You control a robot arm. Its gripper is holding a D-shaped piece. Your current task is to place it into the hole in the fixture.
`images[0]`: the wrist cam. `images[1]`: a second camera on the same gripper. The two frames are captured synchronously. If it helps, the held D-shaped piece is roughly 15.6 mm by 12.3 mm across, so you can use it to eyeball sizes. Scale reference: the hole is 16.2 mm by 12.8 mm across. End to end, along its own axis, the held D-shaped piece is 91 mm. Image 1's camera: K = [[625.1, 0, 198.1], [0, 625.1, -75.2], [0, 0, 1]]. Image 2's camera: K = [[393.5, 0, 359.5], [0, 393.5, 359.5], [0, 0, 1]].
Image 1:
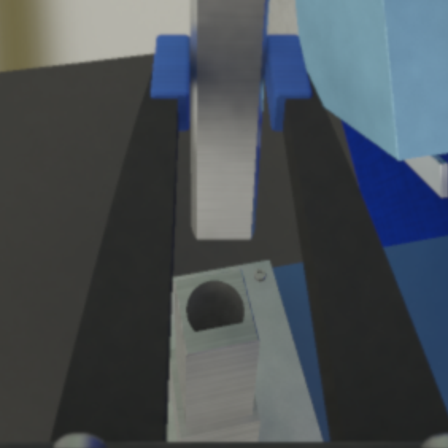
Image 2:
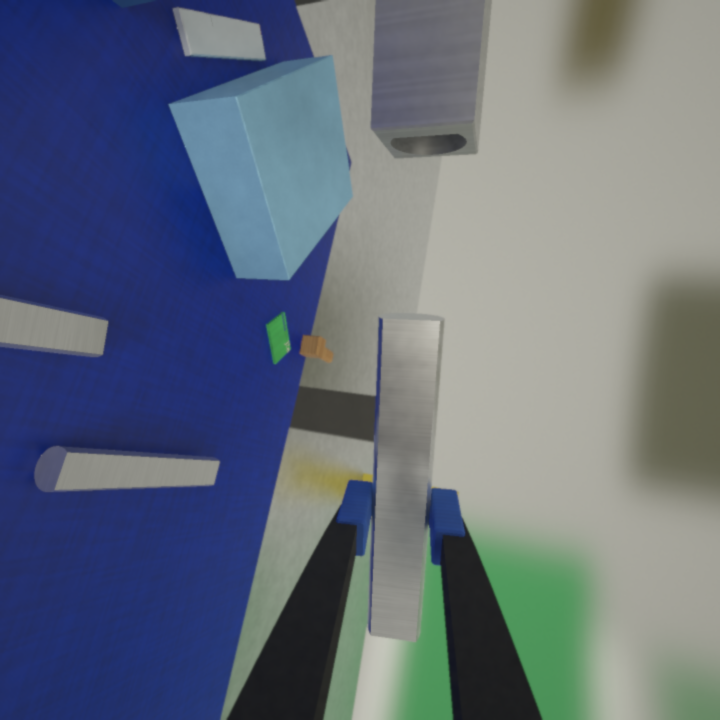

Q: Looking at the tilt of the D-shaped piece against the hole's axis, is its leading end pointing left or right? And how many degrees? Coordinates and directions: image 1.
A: 1 degree right
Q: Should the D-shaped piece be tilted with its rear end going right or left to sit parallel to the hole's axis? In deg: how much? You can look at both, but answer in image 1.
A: 1 degree right
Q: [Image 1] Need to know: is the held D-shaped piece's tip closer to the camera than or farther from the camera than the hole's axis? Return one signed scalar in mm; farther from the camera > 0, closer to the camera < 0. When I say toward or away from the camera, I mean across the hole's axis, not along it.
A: 0.8
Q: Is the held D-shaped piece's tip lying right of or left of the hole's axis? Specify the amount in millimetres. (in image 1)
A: 1.1 mm right
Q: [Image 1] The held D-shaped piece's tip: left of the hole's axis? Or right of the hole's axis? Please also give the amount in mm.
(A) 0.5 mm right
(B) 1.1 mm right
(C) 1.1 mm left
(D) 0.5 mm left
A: B
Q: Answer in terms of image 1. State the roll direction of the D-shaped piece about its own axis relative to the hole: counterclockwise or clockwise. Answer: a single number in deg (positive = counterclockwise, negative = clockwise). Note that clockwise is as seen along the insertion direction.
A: -11
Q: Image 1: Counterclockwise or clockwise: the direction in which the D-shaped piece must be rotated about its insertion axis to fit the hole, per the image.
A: counterclockwise
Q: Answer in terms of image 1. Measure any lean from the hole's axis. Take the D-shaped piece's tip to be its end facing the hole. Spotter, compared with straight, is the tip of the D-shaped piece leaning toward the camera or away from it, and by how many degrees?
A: Toward the camera, 2°
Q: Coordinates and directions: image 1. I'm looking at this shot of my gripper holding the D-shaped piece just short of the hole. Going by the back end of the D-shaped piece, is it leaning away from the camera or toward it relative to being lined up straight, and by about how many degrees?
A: Away from the camera, 2°
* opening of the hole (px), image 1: (215, 309)
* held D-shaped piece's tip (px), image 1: (223, 222)
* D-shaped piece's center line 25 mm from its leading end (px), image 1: (225, 150)
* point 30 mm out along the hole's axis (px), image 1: (217, 243)
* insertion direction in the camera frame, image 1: [-0.01, 0.86, 0.51]
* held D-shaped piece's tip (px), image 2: (411, 317)
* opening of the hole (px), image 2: (428, 143)
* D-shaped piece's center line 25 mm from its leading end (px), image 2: (405, 415)
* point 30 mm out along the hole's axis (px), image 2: (418, 285)
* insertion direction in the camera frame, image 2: [0.04, -0.98, -0.21]
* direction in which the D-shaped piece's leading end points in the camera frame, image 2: [0.02, -0.97, -0.25]
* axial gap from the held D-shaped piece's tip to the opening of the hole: 37.5 mm
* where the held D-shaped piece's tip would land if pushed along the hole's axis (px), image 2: (422, 144)
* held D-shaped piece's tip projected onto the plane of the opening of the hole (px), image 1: (219, 307)
